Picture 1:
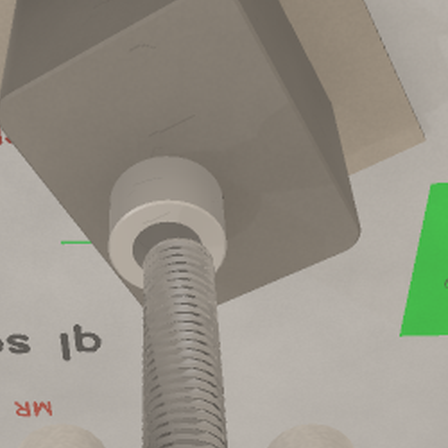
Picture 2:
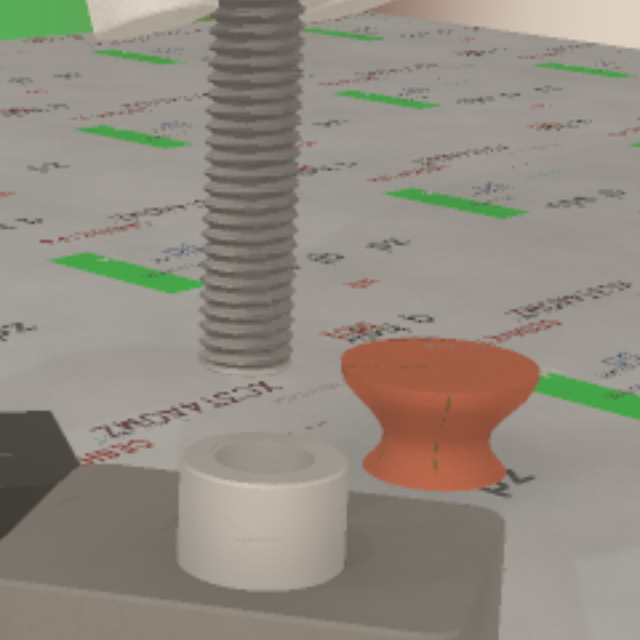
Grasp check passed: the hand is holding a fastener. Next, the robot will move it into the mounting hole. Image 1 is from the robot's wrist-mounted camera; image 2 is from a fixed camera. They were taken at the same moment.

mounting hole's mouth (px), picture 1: (167, 250)
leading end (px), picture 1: (178, 264)
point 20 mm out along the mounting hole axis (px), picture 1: (169, 328)
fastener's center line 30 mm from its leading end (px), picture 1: (183, 398)
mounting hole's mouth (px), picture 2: (264, 457)
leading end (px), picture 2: (244, 364)
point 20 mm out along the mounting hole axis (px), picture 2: (270, 299)
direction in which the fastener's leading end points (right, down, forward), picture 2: [-0.04, 0.98, 0.22]
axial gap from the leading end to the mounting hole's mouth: 10.4 mm
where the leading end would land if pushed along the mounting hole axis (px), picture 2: (242, 444)
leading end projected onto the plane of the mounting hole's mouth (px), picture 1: (176, 225)
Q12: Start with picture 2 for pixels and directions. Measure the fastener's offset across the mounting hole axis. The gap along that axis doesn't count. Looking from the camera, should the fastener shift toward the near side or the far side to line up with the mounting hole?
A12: Near side
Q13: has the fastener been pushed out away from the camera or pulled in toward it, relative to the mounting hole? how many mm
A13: pushed out away from the camera, 4.8 mm
